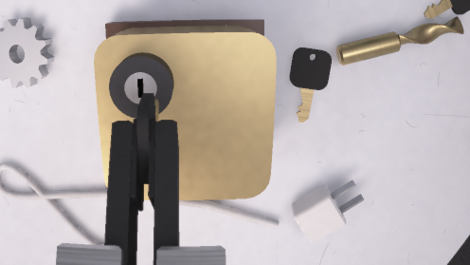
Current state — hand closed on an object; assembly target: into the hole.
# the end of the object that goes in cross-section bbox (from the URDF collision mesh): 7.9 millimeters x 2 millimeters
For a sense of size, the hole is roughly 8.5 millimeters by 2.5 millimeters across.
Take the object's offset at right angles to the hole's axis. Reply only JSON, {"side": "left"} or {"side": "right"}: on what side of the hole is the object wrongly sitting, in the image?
{"side": "right"}

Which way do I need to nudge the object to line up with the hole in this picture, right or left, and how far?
Left, 8 mm

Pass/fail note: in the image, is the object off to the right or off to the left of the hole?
Off to the right

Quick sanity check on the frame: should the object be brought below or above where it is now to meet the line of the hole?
Above

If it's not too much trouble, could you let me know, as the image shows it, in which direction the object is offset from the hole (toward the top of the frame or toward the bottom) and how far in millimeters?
Toward the bottom of the frame, 1 mm

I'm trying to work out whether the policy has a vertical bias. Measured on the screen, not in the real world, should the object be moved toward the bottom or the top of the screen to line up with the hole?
Top
